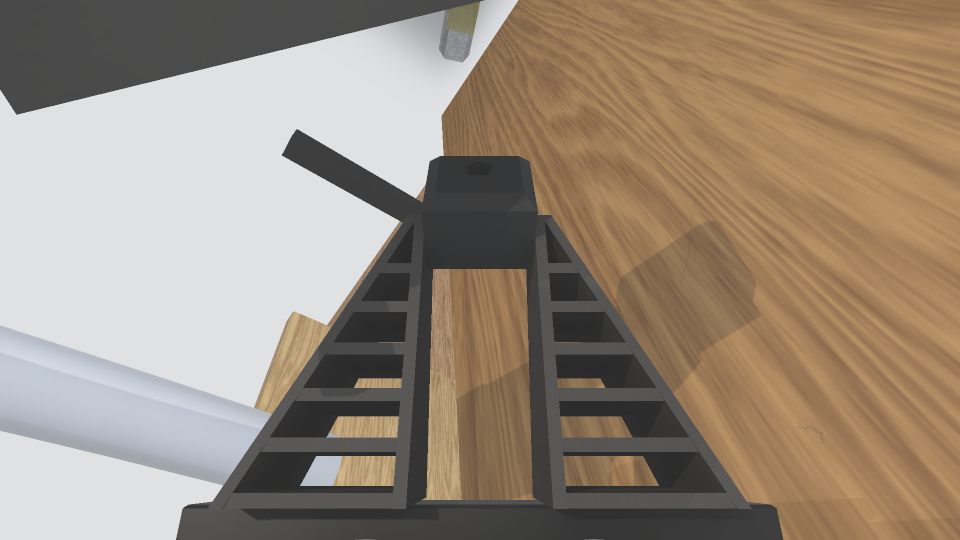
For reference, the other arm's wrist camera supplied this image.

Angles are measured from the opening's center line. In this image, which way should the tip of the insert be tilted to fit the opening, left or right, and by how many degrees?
Right, 13 degrees
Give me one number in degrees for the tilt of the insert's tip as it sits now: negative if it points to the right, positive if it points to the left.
+13°
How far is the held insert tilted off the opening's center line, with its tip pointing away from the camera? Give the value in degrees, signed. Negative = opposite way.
7
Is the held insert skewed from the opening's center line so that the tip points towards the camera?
No
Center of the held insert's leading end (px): (453, 55)
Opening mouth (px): (478, 168)
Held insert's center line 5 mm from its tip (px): (459, 24)
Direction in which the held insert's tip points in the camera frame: [-0.23, 0.67, 0.71]
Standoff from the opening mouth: 20.9 mm
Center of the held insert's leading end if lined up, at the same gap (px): (478, 55)
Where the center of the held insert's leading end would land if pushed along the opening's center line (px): (457, 168)
